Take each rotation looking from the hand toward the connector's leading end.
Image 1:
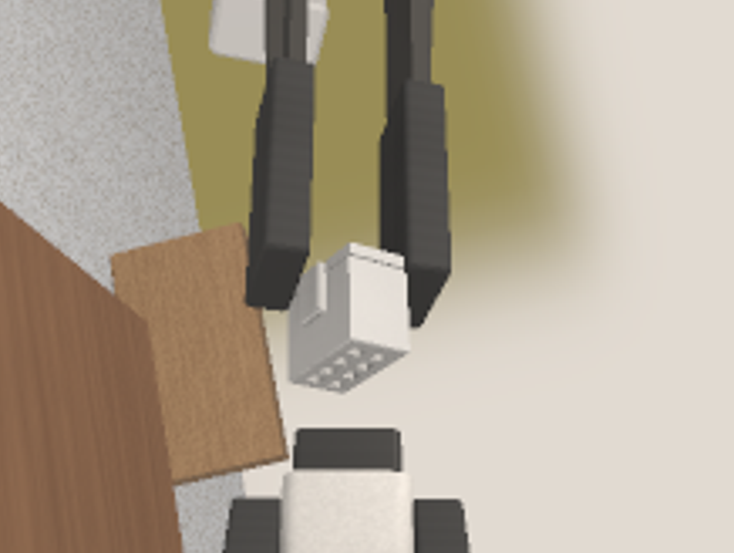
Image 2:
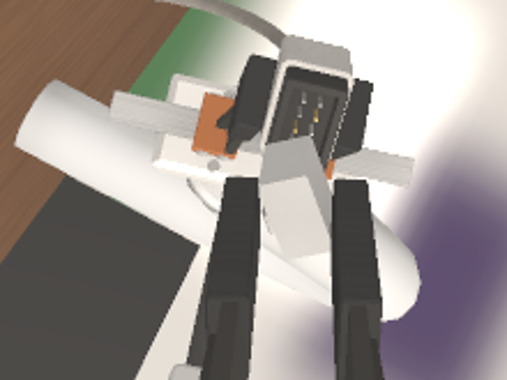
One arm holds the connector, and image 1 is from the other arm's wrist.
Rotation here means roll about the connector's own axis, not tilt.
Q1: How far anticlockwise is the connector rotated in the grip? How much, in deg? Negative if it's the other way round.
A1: +18
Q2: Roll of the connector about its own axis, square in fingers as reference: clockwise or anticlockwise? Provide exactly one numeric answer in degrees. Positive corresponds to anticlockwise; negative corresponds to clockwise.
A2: +18
